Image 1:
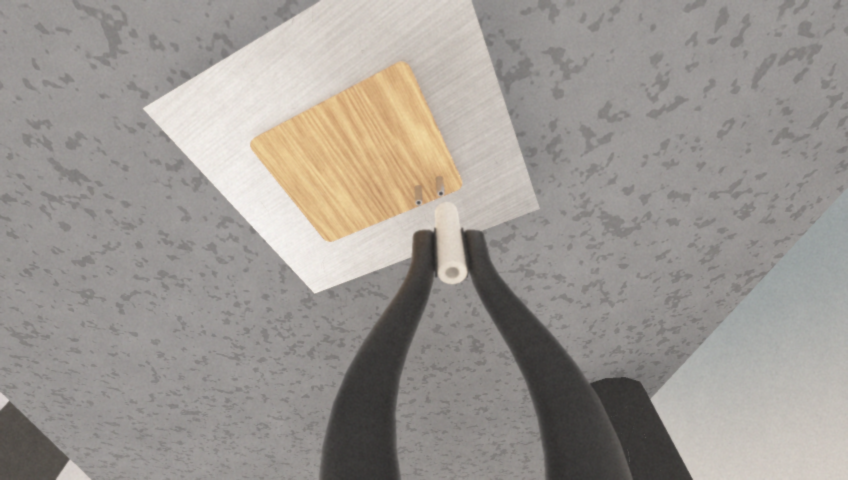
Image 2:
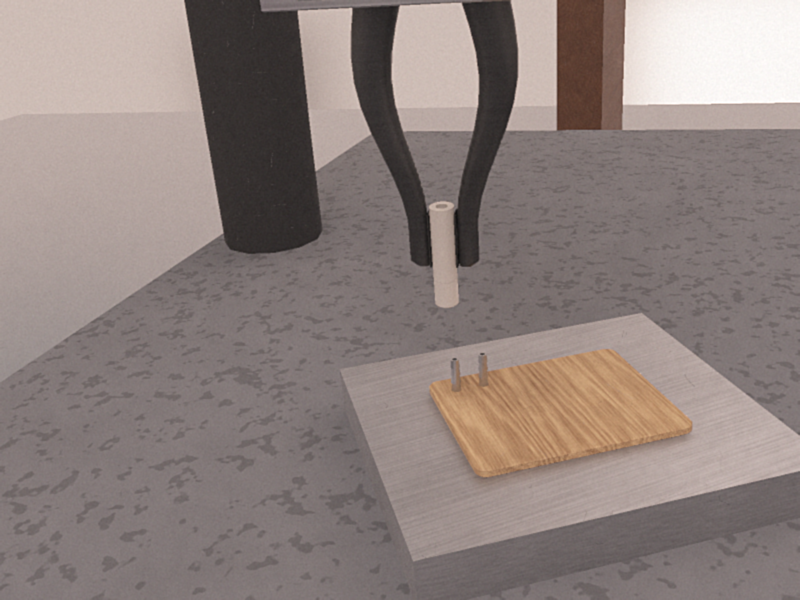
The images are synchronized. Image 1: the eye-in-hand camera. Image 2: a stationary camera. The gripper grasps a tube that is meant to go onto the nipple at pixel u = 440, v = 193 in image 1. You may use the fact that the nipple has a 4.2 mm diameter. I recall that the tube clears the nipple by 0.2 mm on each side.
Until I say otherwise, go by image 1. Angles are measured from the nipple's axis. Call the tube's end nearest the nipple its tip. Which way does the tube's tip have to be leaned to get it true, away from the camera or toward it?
Toward

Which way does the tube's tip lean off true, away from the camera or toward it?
Away
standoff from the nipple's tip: 29.1 mm

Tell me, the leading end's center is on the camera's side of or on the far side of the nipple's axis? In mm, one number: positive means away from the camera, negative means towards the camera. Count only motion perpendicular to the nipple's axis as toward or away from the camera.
-8.5

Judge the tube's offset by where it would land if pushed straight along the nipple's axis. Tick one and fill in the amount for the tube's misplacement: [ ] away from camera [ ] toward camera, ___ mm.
Toward camera, 8.5 mm
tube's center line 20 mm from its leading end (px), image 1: (448, 238)
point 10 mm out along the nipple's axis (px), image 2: (453, 337)
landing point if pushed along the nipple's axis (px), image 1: (441, 177)
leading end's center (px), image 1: (446, 211)
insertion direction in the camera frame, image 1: [-0.02, -0.61, 0.80]
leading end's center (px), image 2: (447, 302)
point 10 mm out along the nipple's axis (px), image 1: (442, 204)
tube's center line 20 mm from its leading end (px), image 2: (444, 255)
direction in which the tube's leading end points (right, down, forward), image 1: [0.00, -0.54, 0.84]
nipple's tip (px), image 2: (454, 359)
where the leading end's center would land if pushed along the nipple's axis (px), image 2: (451, 369)
